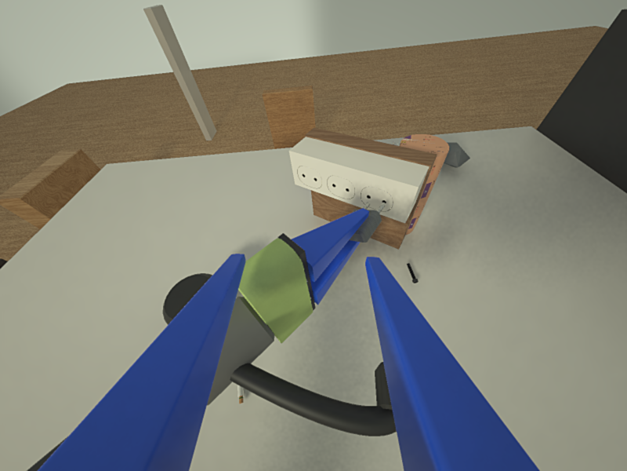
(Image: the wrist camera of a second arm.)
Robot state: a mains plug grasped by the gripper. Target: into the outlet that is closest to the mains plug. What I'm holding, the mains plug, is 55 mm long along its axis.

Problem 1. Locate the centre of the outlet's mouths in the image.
[376, 199]
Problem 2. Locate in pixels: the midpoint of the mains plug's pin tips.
[376, 203]
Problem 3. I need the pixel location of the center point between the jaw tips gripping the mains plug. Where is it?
[364, 221]
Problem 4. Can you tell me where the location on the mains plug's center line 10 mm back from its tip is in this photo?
[372, 209]
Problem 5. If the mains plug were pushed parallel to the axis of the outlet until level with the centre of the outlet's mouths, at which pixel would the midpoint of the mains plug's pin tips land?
[380, 197]
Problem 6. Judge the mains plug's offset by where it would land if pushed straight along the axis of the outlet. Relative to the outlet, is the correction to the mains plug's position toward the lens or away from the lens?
Away from the lens
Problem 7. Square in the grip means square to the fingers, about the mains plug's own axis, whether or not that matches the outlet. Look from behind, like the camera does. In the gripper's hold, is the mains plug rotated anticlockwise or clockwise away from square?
It's rotated anticlockwise by 24.6 degrees.
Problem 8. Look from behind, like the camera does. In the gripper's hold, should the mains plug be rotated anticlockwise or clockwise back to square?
It should be rotated clockwise by 24.6 degrees.
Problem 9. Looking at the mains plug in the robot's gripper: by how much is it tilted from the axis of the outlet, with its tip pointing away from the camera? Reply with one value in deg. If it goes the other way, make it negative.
-2.3
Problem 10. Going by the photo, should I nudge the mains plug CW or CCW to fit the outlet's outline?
Nudge it 24.7° CW.
